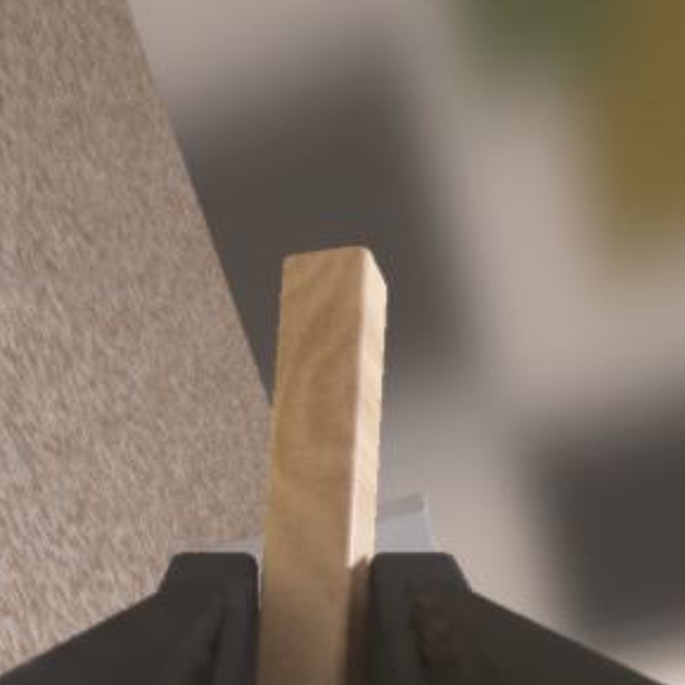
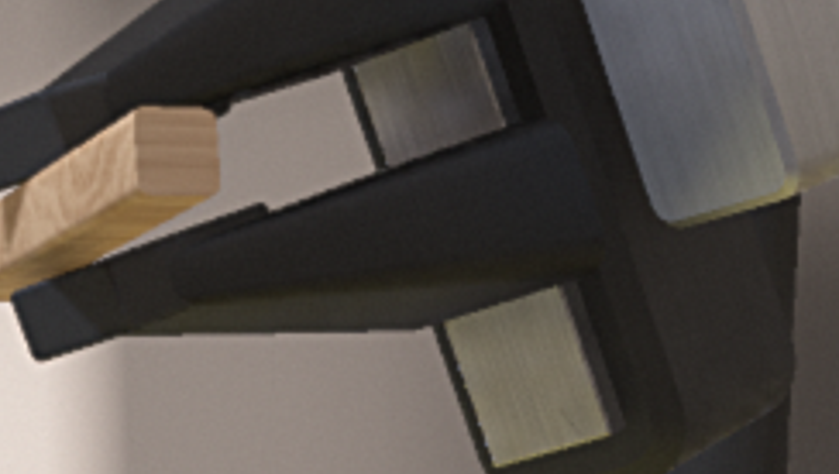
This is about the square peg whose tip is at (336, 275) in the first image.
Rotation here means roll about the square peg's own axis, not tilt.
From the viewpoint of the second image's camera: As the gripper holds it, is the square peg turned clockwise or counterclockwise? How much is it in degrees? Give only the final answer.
clockwise, 19°
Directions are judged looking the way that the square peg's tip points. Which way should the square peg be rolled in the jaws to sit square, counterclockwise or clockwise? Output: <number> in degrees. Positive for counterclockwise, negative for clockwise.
-19
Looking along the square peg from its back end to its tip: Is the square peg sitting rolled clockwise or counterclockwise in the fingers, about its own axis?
counterclockwise
